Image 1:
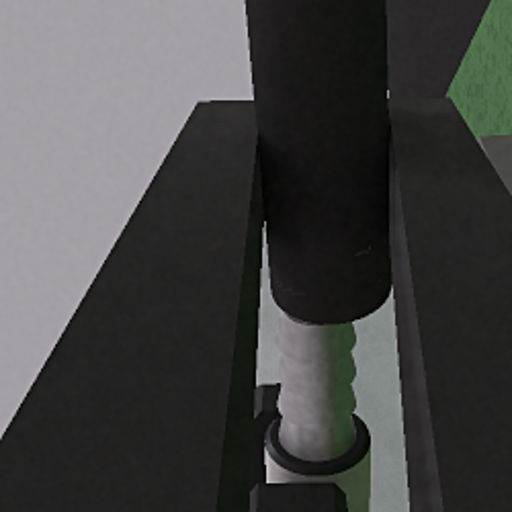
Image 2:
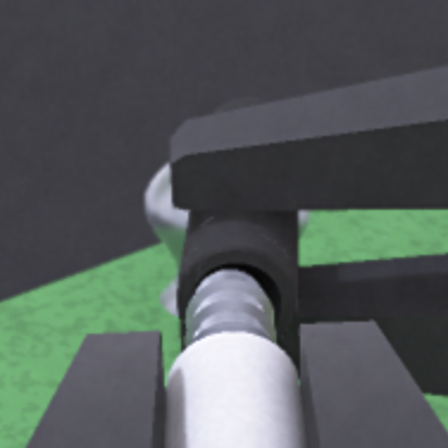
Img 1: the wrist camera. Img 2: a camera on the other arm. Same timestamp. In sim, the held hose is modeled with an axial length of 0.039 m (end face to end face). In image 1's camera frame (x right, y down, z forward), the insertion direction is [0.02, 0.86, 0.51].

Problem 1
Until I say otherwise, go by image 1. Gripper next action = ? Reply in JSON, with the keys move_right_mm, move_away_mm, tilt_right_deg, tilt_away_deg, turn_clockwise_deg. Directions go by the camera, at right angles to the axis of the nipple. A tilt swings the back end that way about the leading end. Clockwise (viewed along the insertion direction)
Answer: {"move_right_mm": -1.6, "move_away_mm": 0.7, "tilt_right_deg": 2, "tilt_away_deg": 4, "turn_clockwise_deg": 0}

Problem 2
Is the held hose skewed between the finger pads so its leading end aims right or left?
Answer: Right

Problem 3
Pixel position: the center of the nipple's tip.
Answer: (315, 306)

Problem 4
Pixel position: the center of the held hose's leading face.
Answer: (331, 287)

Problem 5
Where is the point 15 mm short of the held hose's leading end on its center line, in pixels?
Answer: (324, 155)

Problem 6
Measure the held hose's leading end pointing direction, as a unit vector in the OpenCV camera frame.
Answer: [0.05, 0.83, 0.56]

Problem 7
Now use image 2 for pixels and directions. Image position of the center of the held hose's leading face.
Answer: (236, 303)

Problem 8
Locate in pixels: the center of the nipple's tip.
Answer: (229, 301)

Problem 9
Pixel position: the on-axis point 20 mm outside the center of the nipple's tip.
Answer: (225, 216)

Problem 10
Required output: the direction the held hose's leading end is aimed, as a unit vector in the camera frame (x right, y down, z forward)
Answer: [-0.07, 0.54, -0.84]

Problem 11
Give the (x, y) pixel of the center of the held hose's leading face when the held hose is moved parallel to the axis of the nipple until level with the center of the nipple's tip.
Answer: (237, 316)

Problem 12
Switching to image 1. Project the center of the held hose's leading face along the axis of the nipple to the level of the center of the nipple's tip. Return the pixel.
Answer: (331, 310)
